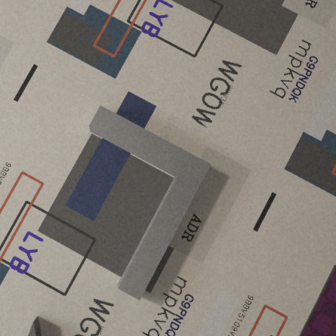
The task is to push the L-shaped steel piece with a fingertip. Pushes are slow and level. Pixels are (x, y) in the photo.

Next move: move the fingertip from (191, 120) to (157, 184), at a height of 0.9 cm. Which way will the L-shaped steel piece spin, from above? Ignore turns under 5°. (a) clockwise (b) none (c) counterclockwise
b
